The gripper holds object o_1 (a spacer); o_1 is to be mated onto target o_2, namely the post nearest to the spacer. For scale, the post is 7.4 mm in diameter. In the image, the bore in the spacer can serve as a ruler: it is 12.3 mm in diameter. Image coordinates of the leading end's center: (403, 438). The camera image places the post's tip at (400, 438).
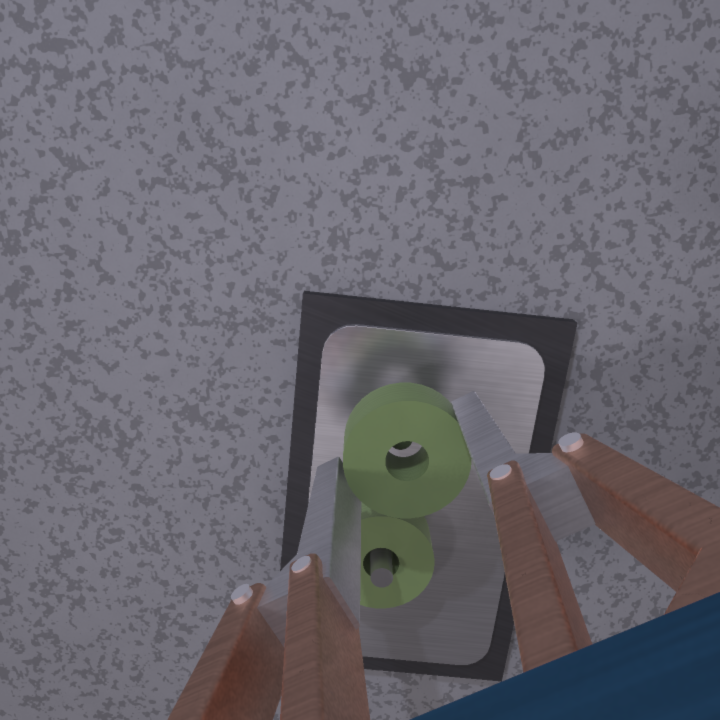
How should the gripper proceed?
It's lined up and straight, so push it straight on.
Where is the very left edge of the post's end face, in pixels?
(388, 440)
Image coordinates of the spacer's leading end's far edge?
(411, 491)
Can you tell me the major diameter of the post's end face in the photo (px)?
24
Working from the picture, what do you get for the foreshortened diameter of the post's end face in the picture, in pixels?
22
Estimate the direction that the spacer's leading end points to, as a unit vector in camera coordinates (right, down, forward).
[0.00, -0.29, 0.96]
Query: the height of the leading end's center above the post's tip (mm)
0.2
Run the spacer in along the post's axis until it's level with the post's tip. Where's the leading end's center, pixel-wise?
(403, 438)
